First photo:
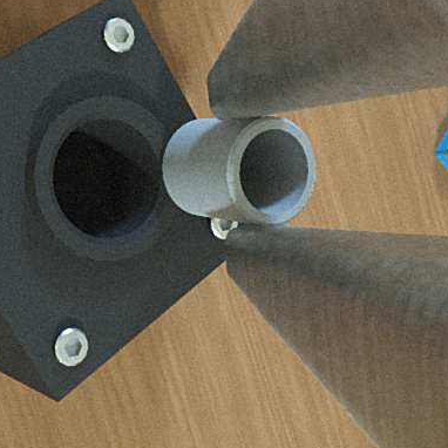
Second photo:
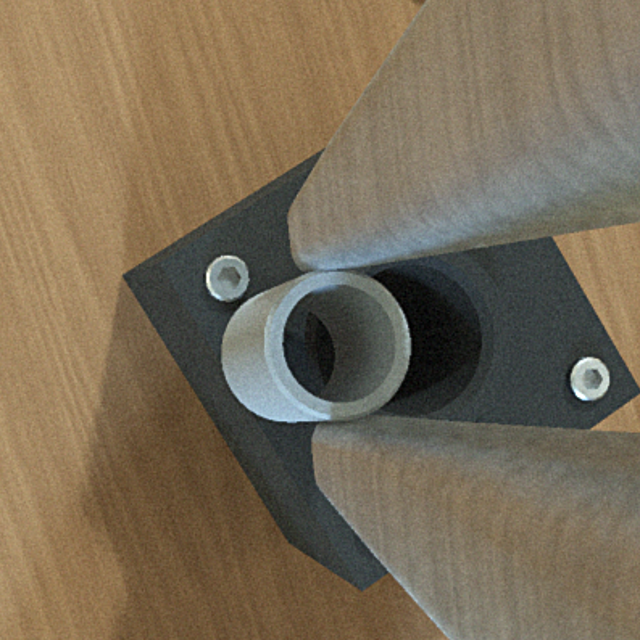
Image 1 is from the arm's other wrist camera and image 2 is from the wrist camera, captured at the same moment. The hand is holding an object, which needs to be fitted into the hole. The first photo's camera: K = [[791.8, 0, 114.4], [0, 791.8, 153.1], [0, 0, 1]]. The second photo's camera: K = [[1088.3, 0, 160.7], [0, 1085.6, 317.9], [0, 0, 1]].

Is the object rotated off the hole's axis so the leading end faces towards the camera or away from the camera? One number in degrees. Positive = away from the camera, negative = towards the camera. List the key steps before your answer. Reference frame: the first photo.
If it were straight, the object would be seen about 34° from end-on
It's seen about 33° from end-on
Its rear end leans 34 - 33 = 1° towards the camera, so its leading end points away from the camera
So: +1
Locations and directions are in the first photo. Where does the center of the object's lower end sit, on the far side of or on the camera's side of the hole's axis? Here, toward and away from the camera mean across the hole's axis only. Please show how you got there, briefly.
The first photo: leading end at (204, 167), hole at (111, 177)
The second photo: leading end at (286, 355), hole at (414, 340)
Let g be the gap along the axis, d the offset away from the first photo's camera, and s the offset downward in the first photo
s ≈ -0.2 mm
In the first photo it looks 14.0 mm out along the axis: 0.45 g + 0.89 d = 14.0
In the second photo it looks -13.6 mm out along the axis: 0.4 g - 0.91 d - 0.11 s = -13.6
Solving: g = 0.8 mm, d = 15.3 mm
So: far side
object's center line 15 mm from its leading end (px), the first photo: (266, 171)
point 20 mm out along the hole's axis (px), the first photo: (187, 170)
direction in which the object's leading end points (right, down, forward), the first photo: [-0.45, -0.02, 0.89]
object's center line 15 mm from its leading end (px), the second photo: (333, 344)
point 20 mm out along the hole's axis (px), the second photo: (502, 342)
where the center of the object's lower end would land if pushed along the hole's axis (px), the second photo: (283, 354)
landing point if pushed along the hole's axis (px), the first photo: (201, 167)
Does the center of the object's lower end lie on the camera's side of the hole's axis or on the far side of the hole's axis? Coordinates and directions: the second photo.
camera's side
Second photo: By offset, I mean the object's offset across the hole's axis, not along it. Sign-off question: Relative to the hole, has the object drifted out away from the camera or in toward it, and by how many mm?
In toward the camera, 15.1 mm
